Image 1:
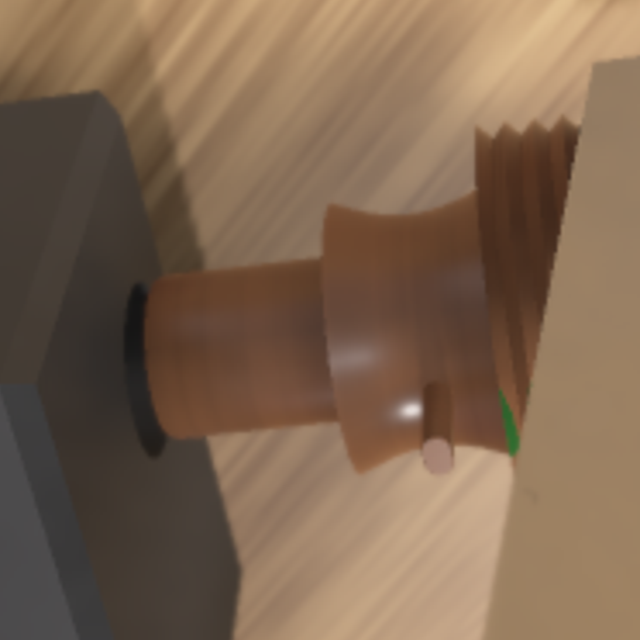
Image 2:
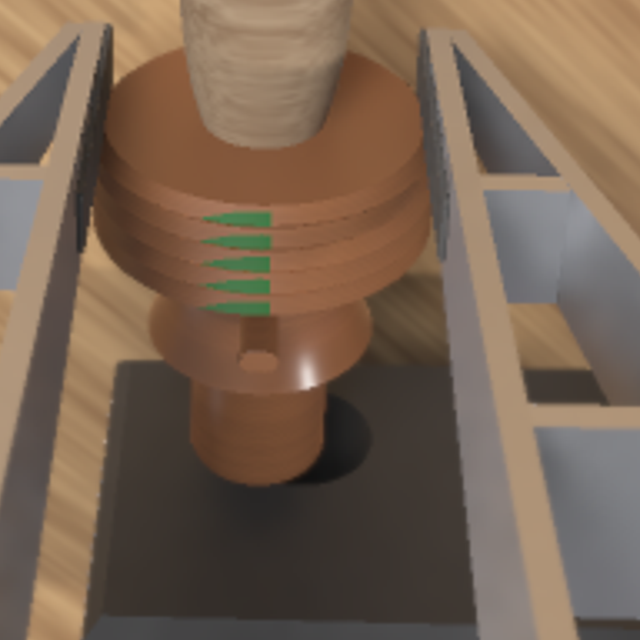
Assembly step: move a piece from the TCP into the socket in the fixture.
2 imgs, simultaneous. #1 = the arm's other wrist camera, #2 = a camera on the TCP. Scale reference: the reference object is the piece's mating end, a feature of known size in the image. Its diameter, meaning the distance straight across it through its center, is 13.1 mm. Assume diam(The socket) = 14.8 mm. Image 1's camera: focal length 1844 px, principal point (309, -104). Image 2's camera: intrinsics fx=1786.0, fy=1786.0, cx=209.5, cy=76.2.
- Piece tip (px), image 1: (165, 357)
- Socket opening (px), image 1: (148, 368)
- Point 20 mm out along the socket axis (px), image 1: (377, 342)
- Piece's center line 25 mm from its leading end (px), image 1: (465, 323)
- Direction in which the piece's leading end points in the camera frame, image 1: [-0.98, 0.14, 0.14]
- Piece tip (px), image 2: (257, 441)
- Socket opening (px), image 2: (299, 435)
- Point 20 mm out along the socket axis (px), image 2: (304, 279)
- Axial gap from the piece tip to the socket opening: 3.2 mm
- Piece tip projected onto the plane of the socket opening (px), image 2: (256, 465)
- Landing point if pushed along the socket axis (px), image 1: (128, 361)
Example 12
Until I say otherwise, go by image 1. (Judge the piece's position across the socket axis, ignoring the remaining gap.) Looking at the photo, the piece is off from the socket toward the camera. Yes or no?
Yes
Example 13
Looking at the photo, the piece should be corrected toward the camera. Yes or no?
No
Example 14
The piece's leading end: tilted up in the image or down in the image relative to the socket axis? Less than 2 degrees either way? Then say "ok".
ok
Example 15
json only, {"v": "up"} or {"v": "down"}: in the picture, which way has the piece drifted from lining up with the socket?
{"v": "up"}
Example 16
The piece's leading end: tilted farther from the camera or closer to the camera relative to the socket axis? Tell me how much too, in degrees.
Closer, 0.2 degrees
